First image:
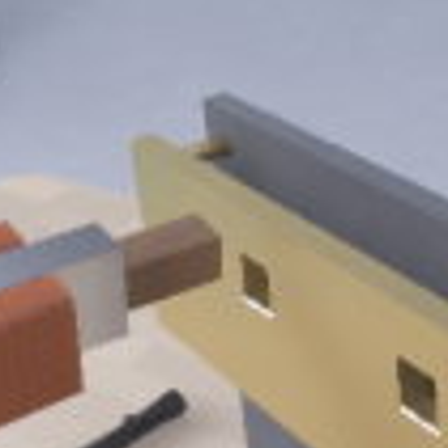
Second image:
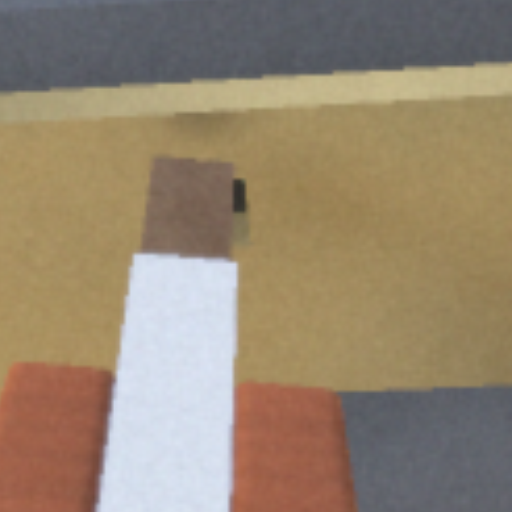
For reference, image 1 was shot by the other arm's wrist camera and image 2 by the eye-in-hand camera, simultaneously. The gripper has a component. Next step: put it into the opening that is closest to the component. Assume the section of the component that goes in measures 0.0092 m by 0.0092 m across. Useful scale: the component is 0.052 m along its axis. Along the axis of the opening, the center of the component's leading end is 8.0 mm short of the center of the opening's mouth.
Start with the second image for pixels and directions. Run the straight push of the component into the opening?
No. Roll the component 10° counterclockwise, as seen from its rear end. Move the component 2.2 mm right and 10.5 mm to the far side. Then guide it straight in.
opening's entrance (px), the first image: (255, 284)
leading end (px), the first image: (209, 245)
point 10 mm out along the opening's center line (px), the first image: (208, 301)
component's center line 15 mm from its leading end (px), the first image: (135, 270)
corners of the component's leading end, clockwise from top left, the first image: (197, 213), (221, 236), (222, 276), (198, 253)
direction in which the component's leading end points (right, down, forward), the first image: [0.87, -0.32, 0.37]
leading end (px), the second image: (191, 190)
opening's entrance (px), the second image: (208, 215)
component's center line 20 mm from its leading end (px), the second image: (178, 338)
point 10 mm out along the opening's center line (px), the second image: (203, 279)
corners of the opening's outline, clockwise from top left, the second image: (164, 184), (244, 180), (251, 245), (172, 248)
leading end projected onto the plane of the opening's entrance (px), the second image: (195, 142)
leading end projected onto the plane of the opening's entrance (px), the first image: (248, 231)
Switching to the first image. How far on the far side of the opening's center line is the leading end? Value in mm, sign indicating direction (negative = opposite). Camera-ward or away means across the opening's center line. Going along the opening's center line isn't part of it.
-4.8
